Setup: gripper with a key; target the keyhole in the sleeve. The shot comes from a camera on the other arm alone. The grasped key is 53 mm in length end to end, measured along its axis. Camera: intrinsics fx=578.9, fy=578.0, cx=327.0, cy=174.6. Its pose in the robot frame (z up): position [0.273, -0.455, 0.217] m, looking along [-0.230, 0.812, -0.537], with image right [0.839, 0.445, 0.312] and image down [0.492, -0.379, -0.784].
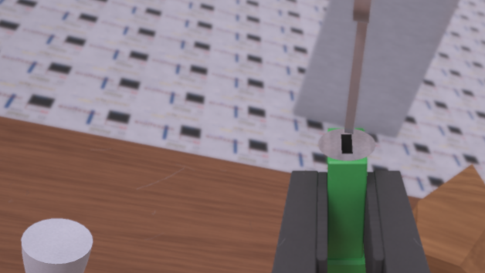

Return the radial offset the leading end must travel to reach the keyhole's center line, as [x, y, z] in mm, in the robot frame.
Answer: [0.0, -1.3, -0.3]

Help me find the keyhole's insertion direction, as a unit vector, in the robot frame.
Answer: [0.25, 0.19, -0.95]

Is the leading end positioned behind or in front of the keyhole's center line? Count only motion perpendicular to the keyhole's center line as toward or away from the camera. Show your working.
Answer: Leading end at (349, 130), keyhole at (346, 144)
Gap along the axis ≈ 2.9 mm
Pushed straight in, it lands at (349, 141)
Its miss has a component of 2.8 px away from the viewer
Scale that way ≈ 2.37 px/mm
Offset = 2.8 / 2.37 = 1.2 mm
So: behind

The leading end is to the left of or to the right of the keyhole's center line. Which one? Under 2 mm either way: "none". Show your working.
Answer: Leading end at (349, 130), keyhole at (346, 144)
Gap along the axis ≈ 2.9 mm
Pushed straight in, it lands at (349, 141)
Its miss has a component of 2.5 px to the right
Scale that way ≈ 4.23 px/mm
Offset = 2.5 / 4.23 = 0.6 mm
So: none

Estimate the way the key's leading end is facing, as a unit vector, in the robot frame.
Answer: [0.18, 0.16, -0.97]

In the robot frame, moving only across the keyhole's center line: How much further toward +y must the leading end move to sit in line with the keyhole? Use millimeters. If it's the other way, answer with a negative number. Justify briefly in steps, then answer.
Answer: Move to the right ≈ -0.6 mm, along [0.86, 0.41, 0.31]
Move away from the viewer ≈ -1.2 mm, along [-0.44, 0.89, 0.06]
y: -0.6 × 0.41 + -1.2 × 0.89 = -1.3 mm
So: -1.3

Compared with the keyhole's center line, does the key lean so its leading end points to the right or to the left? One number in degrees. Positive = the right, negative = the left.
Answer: -5

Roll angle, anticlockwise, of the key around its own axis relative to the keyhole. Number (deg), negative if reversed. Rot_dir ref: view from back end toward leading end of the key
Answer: -9

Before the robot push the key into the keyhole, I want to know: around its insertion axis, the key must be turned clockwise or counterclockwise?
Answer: Counterclockwise

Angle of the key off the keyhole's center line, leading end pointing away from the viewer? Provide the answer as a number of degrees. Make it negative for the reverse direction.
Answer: 0

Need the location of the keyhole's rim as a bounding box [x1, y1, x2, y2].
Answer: [341, 134, 352, 153]

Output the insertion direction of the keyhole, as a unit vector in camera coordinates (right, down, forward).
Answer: [0.00, 0.80, 0.61]

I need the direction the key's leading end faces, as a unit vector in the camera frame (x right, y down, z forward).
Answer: [-0.08, 0.79, 0.61]

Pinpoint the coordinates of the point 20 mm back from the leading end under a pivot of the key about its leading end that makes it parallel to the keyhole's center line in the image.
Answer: (351, 51)

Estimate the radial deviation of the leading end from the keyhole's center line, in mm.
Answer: 1.3
